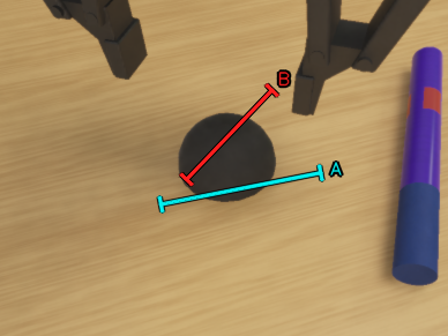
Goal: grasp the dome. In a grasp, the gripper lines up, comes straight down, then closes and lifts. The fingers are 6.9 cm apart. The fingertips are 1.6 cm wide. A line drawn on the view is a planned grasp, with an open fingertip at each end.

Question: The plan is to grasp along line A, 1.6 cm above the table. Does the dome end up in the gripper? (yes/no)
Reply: no
